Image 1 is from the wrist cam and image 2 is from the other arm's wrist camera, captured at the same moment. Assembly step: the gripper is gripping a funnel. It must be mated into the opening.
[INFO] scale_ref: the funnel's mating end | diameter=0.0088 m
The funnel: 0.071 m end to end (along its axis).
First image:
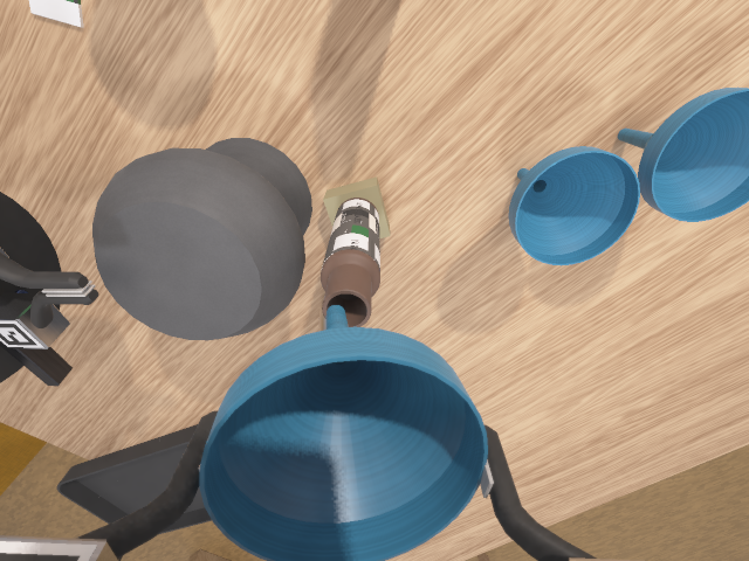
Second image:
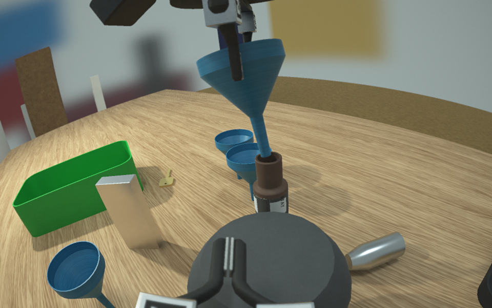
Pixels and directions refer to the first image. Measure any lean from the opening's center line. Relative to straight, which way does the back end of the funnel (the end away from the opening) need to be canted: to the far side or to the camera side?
Far side
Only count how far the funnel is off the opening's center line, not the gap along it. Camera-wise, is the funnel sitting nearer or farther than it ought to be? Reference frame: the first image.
nearer
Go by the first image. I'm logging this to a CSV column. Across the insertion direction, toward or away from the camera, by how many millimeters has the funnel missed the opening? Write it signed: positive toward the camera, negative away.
0.9
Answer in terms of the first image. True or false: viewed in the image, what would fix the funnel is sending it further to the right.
True
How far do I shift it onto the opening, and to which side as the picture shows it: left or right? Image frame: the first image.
4.0 mm to the right
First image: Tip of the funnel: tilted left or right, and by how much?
Left by 7°
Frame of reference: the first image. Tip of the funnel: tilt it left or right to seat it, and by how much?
Right by 7°
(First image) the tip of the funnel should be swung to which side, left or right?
right
